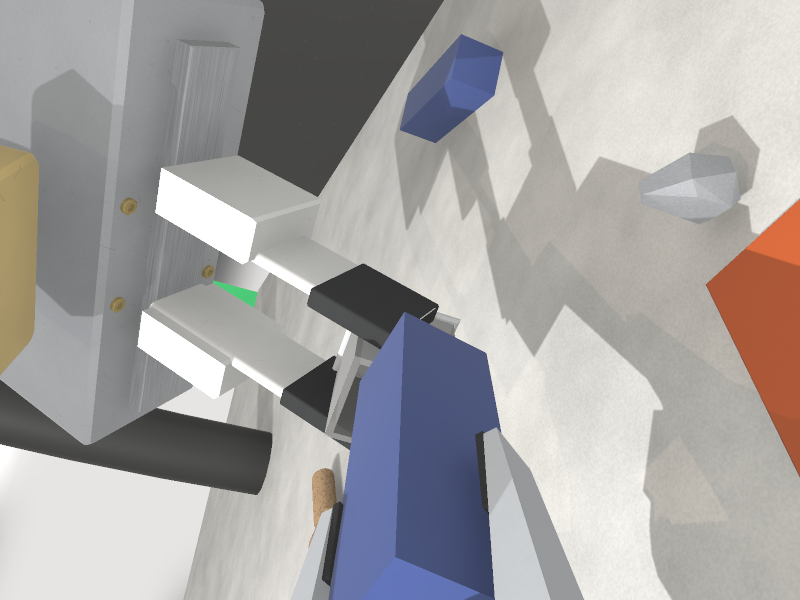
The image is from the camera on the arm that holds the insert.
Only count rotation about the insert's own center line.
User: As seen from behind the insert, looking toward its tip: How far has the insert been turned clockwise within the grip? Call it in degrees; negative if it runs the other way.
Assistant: -26
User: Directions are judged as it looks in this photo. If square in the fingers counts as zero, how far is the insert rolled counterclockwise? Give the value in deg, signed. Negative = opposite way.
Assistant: 26
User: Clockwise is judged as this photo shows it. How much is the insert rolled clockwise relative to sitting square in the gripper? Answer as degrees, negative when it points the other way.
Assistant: -26
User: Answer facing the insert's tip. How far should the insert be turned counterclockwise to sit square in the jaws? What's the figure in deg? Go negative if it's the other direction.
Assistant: 26
